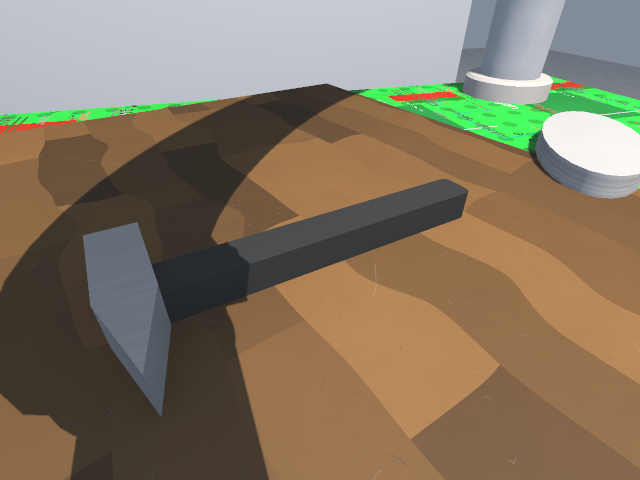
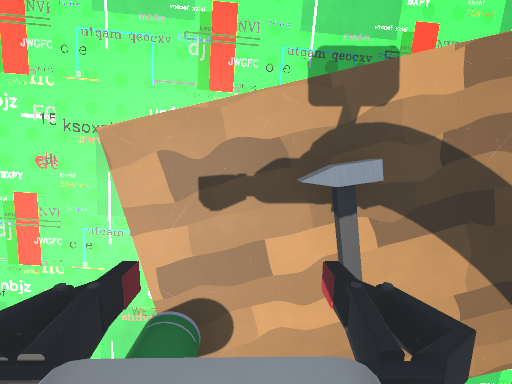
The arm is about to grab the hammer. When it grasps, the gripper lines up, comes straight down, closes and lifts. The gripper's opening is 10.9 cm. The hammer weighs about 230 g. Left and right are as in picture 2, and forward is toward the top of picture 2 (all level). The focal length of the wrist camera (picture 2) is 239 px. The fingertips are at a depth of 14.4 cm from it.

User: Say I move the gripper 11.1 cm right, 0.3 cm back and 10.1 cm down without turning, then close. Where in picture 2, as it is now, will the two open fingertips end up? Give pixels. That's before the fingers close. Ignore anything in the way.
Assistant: (294, 227) and (399, 227)

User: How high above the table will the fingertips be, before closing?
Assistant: 1.0 cm

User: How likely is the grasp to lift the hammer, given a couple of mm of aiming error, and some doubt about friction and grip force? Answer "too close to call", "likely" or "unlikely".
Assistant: likely
